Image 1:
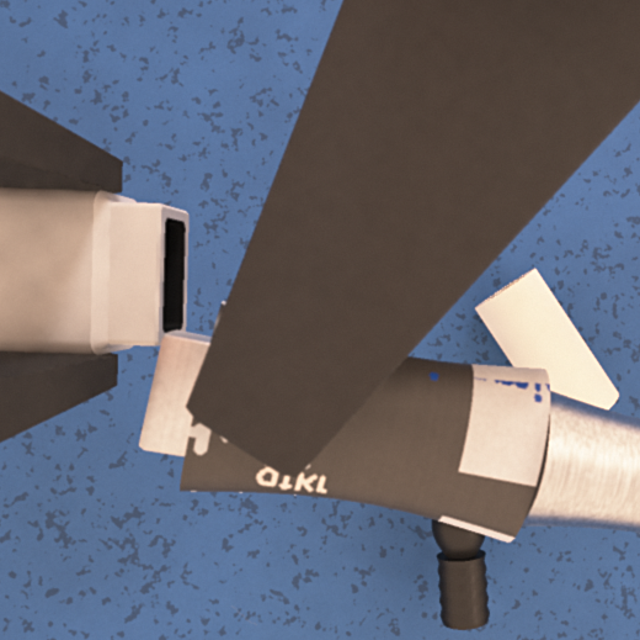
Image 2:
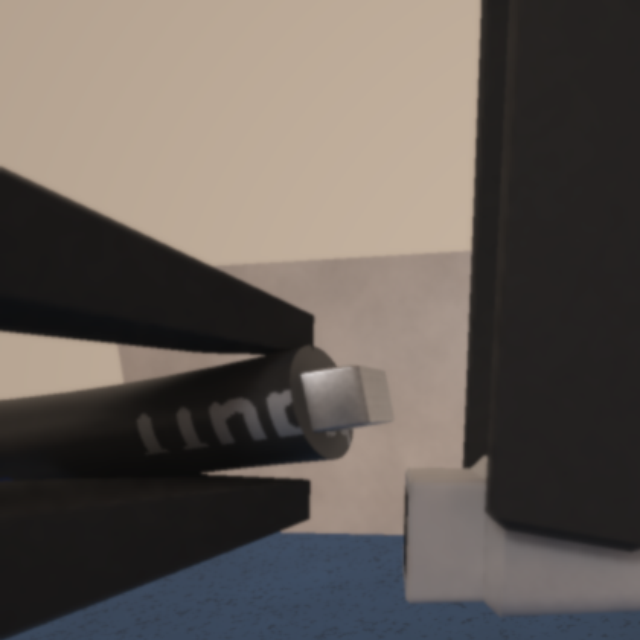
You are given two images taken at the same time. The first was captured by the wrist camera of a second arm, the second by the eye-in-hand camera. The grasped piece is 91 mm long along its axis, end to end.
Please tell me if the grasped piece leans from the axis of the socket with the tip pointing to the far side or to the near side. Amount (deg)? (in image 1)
13° to the near side

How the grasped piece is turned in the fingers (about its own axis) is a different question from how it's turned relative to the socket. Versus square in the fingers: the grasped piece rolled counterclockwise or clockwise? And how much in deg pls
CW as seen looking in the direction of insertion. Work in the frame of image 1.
1° clockwise

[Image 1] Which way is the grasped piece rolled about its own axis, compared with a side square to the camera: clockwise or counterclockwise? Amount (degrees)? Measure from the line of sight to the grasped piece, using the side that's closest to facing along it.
12° counterclockwise

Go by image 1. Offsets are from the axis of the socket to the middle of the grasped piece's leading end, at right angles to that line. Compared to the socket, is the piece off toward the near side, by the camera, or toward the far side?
Toward the near side, 12.7 mm.

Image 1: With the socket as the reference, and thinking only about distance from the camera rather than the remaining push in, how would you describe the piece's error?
Closer to the camera than the target

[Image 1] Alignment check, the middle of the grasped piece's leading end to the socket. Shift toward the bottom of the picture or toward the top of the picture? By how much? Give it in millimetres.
15.1 mm up

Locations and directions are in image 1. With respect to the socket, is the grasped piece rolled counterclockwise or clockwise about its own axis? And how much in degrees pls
0°

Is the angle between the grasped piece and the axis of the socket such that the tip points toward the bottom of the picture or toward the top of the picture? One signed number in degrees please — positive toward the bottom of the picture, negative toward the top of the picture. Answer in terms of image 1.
-10

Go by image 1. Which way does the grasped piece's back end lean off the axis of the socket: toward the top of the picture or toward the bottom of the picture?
down

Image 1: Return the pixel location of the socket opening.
(174, 275)

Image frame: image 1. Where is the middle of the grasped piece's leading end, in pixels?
(155, 387)

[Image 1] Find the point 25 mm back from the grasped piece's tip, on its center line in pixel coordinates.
(348, 422)

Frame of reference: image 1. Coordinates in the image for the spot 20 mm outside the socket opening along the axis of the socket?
(312, 280)

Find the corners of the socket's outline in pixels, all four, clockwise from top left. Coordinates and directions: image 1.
(165, 216), (185, 221), (183, 329), (162, 333)

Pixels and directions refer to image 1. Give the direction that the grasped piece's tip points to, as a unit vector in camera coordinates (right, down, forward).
[-0.96, -0.21, -0.21]

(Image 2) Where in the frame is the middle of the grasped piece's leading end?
(378, 394)

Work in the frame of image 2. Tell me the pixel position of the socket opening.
(405, 529)

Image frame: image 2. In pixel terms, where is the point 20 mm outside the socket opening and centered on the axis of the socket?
(177, 530)

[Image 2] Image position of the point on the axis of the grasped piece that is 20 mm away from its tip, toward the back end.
(190, 424)

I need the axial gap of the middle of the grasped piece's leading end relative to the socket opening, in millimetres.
3.0

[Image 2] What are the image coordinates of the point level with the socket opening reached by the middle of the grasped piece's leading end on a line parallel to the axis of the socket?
(406, 396)

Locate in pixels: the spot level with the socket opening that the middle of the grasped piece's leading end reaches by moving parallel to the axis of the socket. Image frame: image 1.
(131, 386)

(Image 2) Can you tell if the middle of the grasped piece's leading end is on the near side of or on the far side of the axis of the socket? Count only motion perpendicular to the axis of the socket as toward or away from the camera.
far side

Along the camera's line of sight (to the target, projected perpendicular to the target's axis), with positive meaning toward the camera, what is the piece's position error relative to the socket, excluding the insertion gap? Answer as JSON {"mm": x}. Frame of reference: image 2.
{"mm": -13.5}
